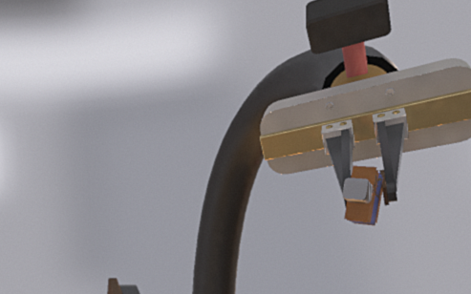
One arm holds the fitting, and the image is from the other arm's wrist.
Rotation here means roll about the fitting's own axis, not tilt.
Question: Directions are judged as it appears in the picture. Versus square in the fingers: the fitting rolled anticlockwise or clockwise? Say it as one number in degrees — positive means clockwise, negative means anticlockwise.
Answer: +16
